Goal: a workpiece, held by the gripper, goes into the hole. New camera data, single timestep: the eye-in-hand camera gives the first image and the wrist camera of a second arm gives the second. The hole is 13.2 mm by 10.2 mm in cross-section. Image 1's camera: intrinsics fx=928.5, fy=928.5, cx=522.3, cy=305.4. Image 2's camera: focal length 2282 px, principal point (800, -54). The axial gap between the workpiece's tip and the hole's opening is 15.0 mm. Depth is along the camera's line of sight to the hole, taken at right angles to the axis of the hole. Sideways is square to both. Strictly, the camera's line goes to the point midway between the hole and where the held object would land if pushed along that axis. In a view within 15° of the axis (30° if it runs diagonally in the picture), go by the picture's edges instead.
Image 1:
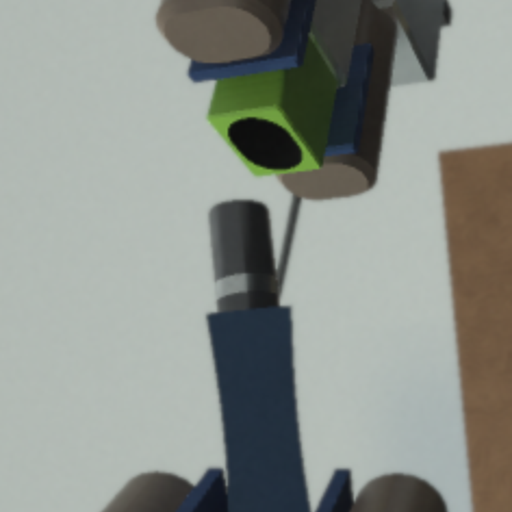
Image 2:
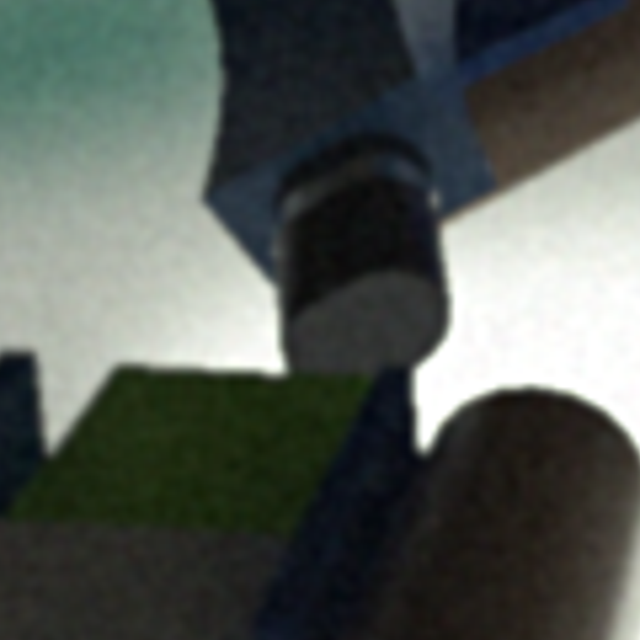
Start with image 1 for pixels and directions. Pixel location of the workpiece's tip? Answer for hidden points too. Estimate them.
(239, 213)
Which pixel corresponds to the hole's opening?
(265, 144)
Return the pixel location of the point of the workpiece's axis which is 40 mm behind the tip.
(267, 487)
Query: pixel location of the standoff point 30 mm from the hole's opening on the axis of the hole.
(228, 313)
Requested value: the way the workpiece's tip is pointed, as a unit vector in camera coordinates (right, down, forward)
[-0.17, -0.96, 0.24]
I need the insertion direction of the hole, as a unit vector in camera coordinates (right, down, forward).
[0.04, -0.88, 0.48]
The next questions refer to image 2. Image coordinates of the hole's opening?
(252, 462)
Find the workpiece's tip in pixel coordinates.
(367, 337)
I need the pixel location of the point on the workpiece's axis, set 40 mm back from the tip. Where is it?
(336, 38)
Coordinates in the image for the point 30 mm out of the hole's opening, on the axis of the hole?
(379, 235)
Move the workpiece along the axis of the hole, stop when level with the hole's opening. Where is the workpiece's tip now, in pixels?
(302, 462)
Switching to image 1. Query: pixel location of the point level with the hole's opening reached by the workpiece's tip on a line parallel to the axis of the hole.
(257, 132)
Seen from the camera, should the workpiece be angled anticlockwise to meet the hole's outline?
Yes
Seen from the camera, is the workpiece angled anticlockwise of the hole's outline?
No
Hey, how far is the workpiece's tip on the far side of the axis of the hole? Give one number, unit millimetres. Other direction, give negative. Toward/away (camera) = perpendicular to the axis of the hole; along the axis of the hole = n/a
-2.5
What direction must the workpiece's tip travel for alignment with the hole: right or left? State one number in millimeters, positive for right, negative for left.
1.6
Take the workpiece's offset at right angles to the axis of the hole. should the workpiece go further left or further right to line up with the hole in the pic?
further right
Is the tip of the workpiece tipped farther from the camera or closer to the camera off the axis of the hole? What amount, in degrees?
Closer, 9°
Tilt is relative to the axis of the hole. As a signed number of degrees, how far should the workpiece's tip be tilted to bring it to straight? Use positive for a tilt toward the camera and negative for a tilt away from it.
-9°
